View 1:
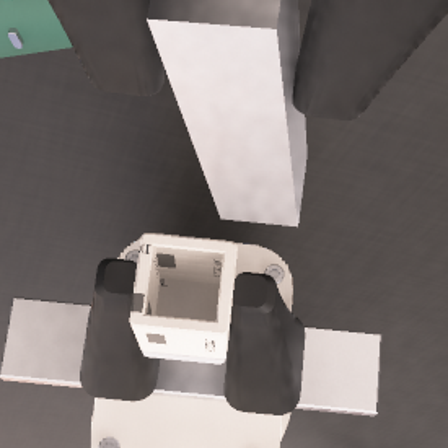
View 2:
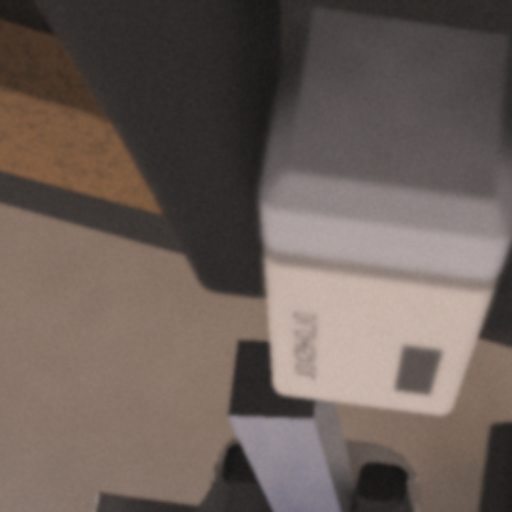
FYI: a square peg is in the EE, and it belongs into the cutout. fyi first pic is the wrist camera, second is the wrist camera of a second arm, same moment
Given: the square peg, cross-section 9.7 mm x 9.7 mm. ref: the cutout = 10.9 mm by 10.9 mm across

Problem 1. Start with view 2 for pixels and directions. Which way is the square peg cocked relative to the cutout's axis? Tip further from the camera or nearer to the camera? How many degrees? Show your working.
Tip at (274, 378)
30 mm back along its center line: (308, 475)
If it were straight, that would be at (281, 470)
The difference has a component of 5.7 px nearer to the camera
At about 6.63 px/mm, that's 5.7 / 6.63 = 0.9 mm
Its tail end leans asin(0.9 / 30) = 2° that way, so its tip points further from the camera
Final answer: 2 degrees further
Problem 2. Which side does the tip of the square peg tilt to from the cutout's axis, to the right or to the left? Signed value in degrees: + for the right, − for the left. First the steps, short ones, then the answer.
Tip at (274, 378)
30 mm back along its center line: (308, 475)
If it were straight, that would be at (281, 470)
The difference has a component of 27.8 px to the right
At about 7.08 px/mm, that's 27.8 / 7.08 = 3.9 mm
Its tail end leans asin(3.9 / 30) = 7° that way, so its tip points to the left
Final answer: -7
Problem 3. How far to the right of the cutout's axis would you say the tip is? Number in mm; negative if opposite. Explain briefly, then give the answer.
Tip at (274, 378), cutout at (371, 326)
Gap along the axis ≈ 27.0 mm
Pushed straight in, it lands at (266, 245)
Its miss has a component of 107.8 px to the left
Scale that way ≈ 11.55 px/mm
Offset = 107.8 / 11.55 = 9.3 mm
Final answer: -9.3
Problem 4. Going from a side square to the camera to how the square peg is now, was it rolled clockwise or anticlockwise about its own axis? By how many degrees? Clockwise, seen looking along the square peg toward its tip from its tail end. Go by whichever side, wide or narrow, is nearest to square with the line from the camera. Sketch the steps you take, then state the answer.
Across its tip, its midline runs from (232, 377) to (317, 380)
Square to the camera, that would run from (234, 392) to (315, 365)
So it's rolled about 23° anticlockwise
Final answer: 23 degrees anticlockwise
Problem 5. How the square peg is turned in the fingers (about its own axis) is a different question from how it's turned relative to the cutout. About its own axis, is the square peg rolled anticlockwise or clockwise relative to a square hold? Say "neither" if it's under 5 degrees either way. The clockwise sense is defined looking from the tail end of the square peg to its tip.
neither
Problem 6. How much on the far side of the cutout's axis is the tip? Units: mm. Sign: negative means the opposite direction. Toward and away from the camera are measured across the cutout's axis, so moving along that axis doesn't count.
+7.5
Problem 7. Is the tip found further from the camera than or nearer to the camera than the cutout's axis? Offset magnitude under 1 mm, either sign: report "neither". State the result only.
Further
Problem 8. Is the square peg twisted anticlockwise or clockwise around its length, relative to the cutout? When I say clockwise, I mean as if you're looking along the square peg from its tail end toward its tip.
Clockwise
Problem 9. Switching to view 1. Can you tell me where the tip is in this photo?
(264, 186)
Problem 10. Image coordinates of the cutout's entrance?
(184, 282)
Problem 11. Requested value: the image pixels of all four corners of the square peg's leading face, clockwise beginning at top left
(231, 147), (307, 154), (298, 226), (220, 219)
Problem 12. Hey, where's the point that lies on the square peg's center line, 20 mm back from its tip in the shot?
(250, 116)
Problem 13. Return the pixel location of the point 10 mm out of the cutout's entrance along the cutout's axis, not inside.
(182, 264)
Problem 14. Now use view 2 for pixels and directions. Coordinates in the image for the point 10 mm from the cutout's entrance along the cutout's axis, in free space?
(365, 377)
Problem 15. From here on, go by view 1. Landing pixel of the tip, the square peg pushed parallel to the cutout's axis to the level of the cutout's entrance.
(253, 249)
